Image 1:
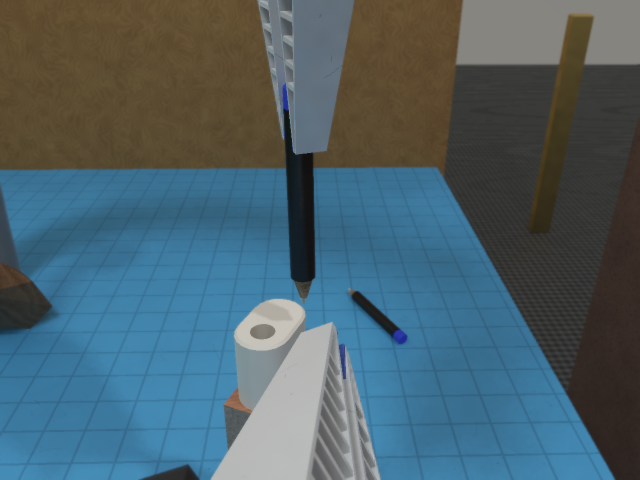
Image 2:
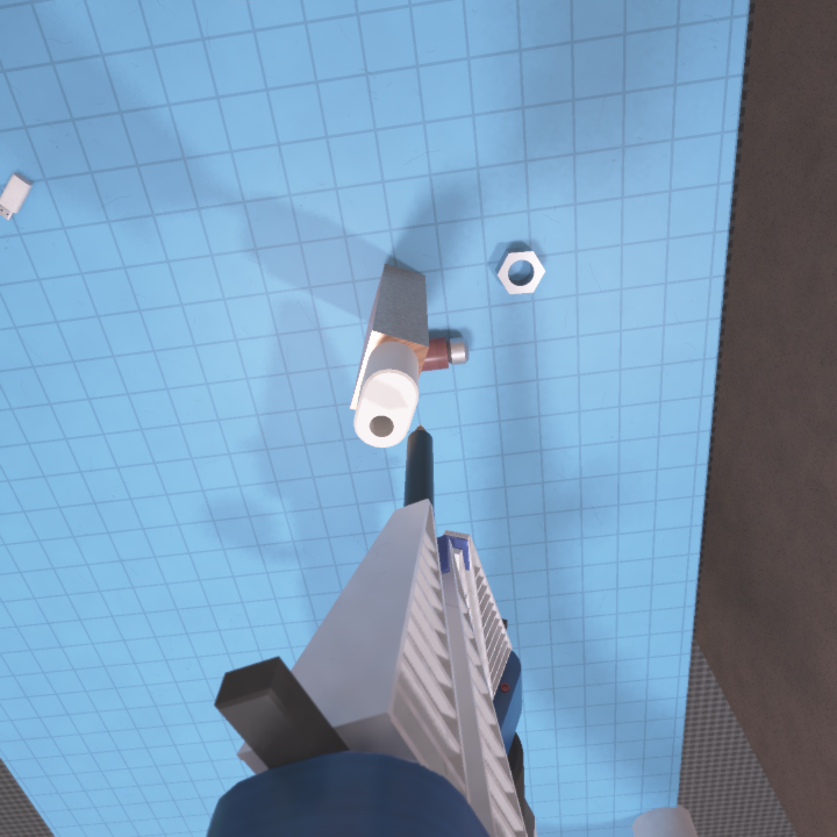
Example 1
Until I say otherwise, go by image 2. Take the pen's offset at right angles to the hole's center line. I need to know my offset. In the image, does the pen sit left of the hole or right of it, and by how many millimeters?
Right of it, 16.1 mm
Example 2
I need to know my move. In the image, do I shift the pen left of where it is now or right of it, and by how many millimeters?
Left of it, 16.1 mm
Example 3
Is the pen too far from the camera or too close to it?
Too close to the camera, by 7.2 mm.
